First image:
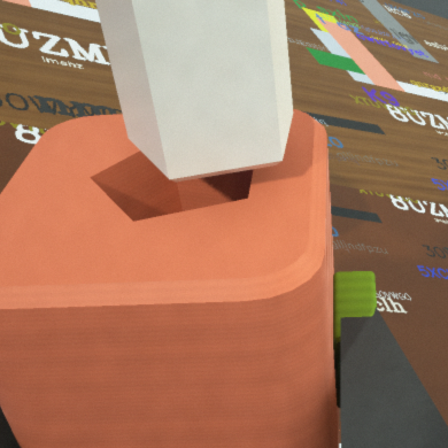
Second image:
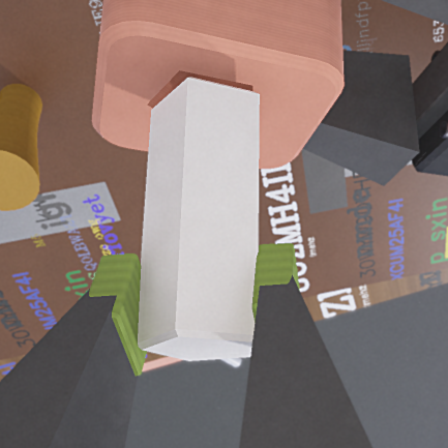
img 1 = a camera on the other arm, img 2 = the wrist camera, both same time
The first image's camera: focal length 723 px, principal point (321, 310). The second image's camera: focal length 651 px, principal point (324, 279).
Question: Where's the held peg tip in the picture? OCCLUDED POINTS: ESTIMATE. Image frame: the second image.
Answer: (211, 107)

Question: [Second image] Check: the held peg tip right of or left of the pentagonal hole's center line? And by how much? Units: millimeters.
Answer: 1 mm right

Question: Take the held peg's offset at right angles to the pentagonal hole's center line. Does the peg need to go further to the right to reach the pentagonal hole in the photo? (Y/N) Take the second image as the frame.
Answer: N

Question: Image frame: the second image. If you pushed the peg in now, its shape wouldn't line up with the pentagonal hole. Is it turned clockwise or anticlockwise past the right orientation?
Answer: It's turned clockwise past it.

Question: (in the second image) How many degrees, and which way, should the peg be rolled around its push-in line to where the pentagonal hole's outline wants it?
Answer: 3° counterclockwise.

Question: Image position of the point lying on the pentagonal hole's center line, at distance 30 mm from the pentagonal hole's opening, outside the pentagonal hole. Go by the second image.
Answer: (201, 240)

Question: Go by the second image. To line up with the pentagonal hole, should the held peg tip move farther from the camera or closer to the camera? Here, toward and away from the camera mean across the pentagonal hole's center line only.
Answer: Farther

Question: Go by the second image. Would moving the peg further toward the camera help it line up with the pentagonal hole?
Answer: No

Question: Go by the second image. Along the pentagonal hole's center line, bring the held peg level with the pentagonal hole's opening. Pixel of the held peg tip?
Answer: (212, 90)

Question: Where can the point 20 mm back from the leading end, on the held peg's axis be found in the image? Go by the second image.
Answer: (208, 200)

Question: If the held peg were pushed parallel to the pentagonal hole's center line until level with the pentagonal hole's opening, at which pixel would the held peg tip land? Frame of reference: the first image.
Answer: (221, 171)

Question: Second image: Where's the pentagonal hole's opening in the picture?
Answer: (206, 105)

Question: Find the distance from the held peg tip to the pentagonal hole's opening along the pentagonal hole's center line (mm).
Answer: 4

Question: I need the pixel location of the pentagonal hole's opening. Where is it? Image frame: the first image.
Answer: (179, 173)

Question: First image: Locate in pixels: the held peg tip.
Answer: (217, 143)
